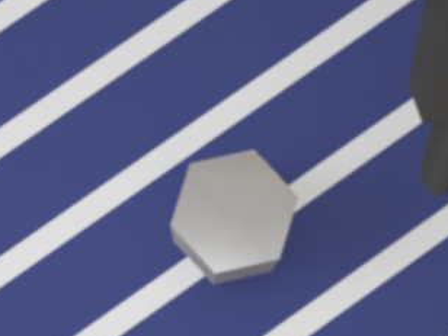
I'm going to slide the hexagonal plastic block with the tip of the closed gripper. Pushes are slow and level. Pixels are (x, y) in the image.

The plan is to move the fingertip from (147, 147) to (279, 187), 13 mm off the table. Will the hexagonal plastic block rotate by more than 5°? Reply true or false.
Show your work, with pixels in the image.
In the image, it goes mostly right.
The center of mass is at (232, 220). Projected to the push's height, it's at (231, 224).
The push's line passes above the center of mass.
Pushing right, above the center of mass, turns it clockwise.
Answer: true
